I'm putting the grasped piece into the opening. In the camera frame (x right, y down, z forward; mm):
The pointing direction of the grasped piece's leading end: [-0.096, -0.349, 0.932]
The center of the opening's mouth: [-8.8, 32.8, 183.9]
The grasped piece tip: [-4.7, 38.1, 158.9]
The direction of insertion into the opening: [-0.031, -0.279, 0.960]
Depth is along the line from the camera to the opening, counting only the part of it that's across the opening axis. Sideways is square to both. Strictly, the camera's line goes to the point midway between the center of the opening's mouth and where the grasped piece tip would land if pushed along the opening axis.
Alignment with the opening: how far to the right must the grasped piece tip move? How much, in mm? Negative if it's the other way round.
-3.3
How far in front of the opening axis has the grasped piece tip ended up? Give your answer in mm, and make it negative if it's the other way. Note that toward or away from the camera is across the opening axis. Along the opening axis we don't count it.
2.0
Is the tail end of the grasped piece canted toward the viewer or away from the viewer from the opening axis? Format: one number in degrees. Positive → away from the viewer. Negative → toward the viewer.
4
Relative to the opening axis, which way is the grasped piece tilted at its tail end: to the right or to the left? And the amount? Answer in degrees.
4° right
